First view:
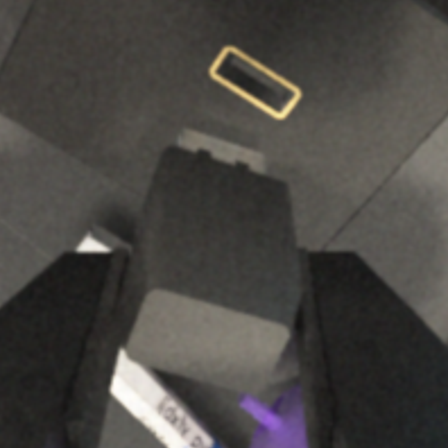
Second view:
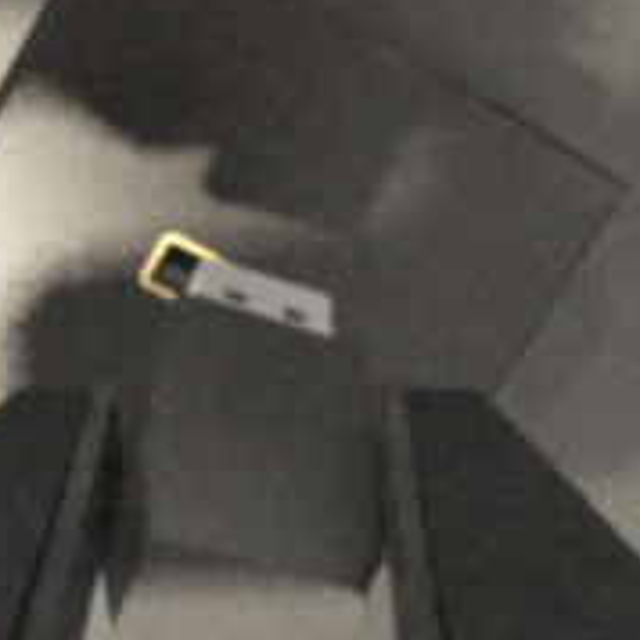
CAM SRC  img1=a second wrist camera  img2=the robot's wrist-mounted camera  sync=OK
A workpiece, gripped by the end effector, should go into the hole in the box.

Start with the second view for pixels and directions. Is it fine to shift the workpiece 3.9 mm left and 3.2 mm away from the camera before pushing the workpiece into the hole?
No. Swing the workpiece's tail end 11° right and 4° toward the camera, pivoting on its tip. Roll it 11° clockwise, as seen from its tail end. Then make that move, and slide it straight in.

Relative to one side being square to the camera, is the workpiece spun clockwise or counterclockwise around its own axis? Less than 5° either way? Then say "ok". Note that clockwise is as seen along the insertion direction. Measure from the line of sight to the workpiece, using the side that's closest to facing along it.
Clockwise

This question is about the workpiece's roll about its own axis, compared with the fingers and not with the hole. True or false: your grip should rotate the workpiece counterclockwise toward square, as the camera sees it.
True
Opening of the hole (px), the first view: (255, 82)
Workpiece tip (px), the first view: (218, 154)
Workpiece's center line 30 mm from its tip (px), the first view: (210, 283)
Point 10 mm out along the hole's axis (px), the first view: (244, 114)
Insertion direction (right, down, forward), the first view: [0.13, -0.49, 0.86]
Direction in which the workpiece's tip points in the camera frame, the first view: [-0.05, -0.39, 0.92]
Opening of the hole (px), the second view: (211, 286)
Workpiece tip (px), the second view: (258, 296)
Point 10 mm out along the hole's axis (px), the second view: (222, 324)
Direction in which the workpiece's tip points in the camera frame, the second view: [-0.05, -0.39, 0.92]
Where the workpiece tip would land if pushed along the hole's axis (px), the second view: (238, 244)
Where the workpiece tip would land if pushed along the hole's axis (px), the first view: (237, 105)

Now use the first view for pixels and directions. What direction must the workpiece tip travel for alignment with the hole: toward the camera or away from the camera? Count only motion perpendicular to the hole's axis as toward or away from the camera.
Toward

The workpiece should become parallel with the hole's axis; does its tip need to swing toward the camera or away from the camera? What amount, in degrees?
Toward, 10°
